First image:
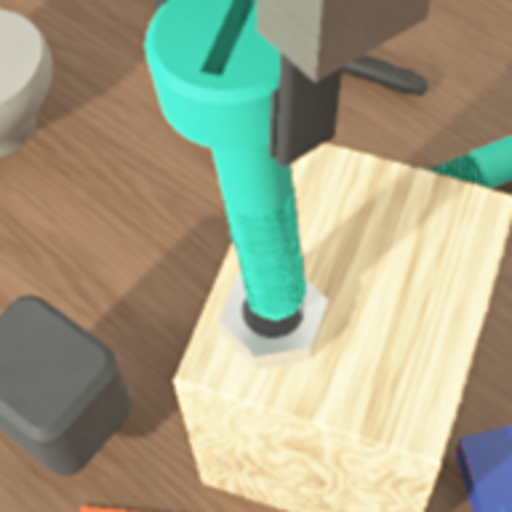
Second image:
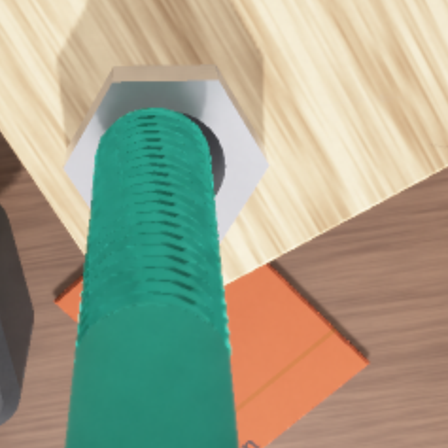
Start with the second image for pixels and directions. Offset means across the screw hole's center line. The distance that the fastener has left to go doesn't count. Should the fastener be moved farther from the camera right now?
Yes
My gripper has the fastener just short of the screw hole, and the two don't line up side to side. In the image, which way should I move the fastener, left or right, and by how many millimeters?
Right, 1.8 mm
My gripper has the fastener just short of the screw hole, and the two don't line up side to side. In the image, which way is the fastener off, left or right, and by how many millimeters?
Left, 1.8 mm
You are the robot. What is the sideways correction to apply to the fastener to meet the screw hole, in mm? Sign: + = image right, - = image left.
+1.8 mm
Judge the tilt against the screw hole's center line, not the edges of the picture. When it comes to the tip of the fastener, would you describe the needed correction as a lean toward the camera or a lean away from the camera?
Away
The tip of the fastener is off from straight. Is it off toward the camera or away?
toward
